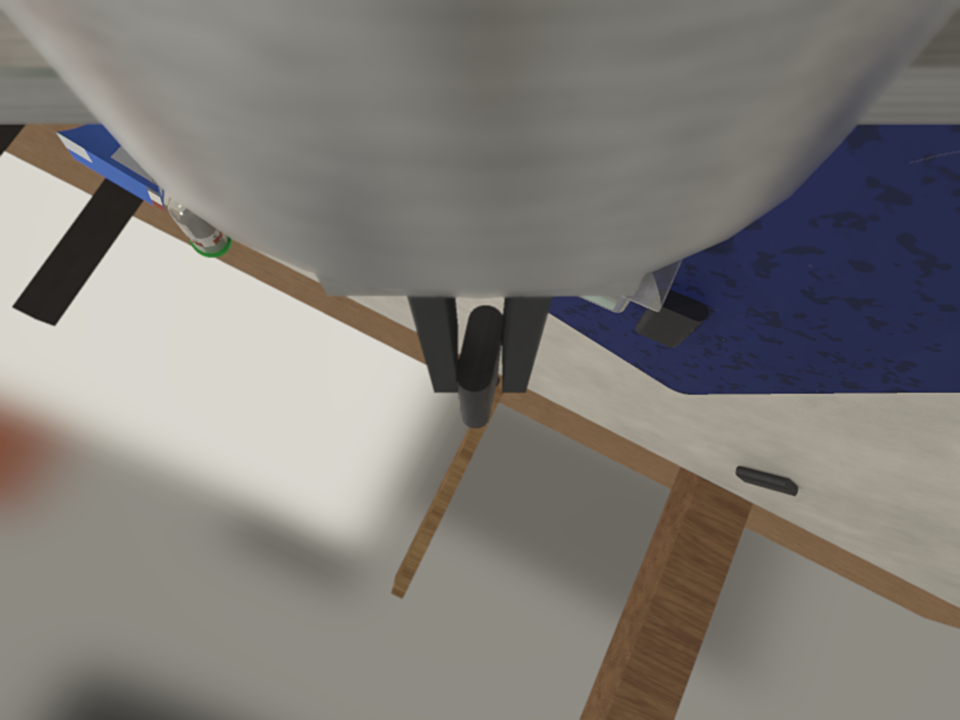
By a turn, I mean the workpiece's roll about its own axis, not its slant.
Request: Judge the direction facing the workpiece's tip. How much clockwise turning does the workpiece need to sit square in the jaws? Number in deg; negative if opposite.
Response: +11.4
